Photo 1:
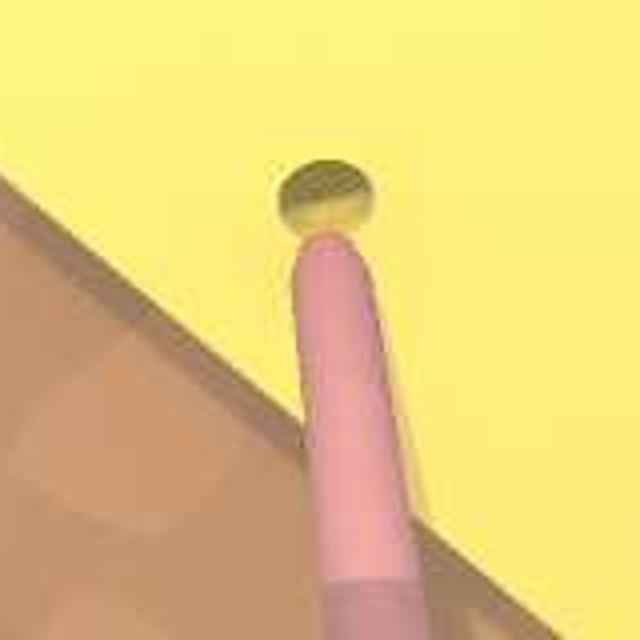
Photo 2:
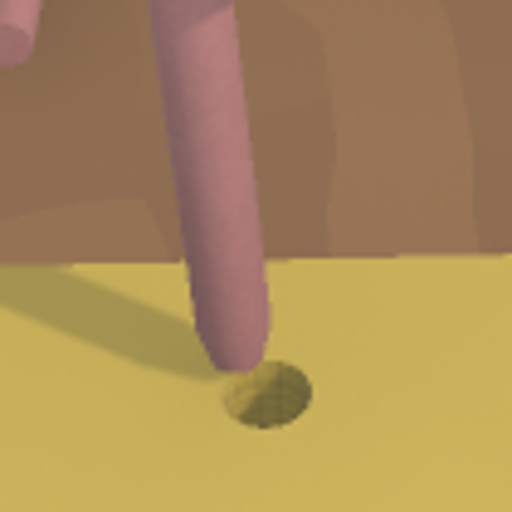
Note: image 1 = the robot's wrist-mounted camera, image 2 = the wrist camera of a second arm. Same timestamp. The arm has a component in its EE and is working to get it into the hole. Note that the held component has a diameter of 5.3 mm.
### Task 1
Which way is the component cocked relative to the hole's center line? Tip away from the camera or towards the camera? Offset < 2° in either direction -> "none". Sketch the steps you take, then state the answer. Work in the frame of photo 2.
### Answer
Tip at (238, 356)
20 mm back along its center line: (207, 129)
If it were straight, that would be at (232, 143)
The difference has a component of 16.2 px away from the camera
At about 9.97 px/mm, that's 16.2 / 9.97 = 1.6 mm
Its tail end leans asin(1.6 / 20) = 5° that way, so its tip points towards the camera
So: Towards

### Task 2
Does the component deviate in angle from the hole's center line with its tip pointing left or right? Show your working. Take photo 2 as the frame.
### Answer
Tip at (238, 356)
20 mm back along its center line: (207, 129)
If it were straight, that would be at (232, 143)
The difference has a component of 24.3 px left
At about 15.44 px/mm, that's 24.3 / 15.44 = 1.6 mm
Its tail end leans asin(1.6 / 20) = 5° that way, so its tip points right
So: Right

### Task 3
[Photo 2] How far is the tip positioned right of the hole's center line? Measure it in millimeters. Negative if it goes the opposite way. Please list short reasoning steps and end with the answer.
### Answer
Tip at (238, 356), hole at (266, 393)
Gap along the axis ≈ 1.8 mm
Pushed straight in, it lands at (238, 373)
Its miss has a component of 27.5 px left
Scale that way ≈ 14.19 px/mm
Offset = 27.5 / 14.19 = 1.9 mm
So: -1.9

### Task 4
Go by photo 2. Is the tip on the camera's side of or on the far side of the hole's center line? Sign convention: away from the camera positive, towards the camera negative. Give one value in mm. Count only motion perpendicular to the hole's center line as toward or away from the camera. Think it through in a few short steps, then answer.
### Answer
Photo 2: tip at (238, 356), hole at (266, 393)
Photo 1: tip at (326, 251), hole at (326, 201)
Let g be the gap along the axis, d the offset away from photo 2's camera, and s the offset to the right in photo 2
s ≈ -1.9 mm
In photo 2 it looks 2.7 mm out along the axis: 0.68 g + 0.74 d + 0.01 s = 2.7
In photo 1 it looks -0.5 mm across the axis (right is positive): -0.81 d - 0.58 s = -0.5
Solving: g = 1.8 mm, d = 2.0 mm
So: 2.0

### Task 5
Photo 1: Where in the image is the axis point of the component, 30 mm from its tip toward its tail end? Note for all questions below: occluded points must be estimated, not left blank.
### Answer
(375, 608)

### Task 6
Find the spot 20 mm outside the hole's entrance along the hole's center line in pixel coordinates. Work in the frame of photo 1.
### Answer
(357, 381)

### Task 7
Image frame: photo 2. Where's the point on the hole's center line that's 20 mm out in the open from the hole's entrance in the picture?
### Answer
(262, 183)

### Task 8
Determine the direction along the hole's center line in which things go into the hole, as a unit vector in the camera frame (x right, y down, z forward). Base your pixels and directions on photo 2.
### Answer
[-0.07, 0.79, 0.61]

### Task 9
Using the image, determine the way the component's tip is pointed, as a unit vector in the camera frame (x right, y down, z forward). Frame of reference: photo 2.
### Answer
[0.02, 0.83, 0.56]

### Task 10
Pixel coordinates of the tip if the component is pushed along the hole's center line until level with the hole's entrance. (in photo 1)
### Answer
(324, 237)
